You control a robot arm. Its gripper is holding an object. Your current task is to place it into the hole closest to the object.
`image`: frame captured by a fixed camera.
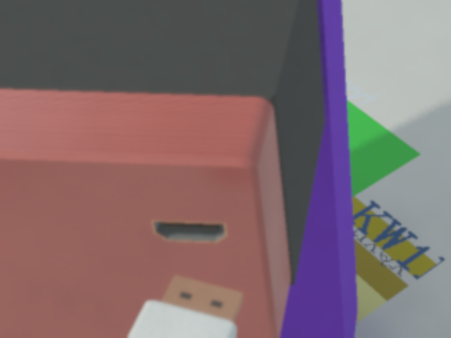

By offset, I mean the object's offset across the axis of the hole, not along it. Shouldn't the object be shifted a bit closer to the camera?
No
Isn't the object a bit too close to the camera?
Yes
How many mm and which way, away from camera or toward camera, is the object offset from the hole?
2.9 mm toward the camera.
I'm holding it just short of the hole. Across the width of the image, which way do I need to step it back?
To the left.
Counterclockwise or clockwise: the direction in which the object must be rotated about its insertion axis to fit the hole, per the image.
counterclockwise
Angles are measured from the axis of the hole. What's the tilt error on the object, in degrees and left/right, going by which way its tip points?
8° right
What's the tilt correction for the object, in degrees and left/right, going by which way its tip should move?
8° left
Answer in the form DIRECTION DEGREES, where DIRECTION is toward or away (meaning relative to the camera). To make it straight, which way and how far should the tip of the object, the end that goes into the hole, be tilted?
away 3
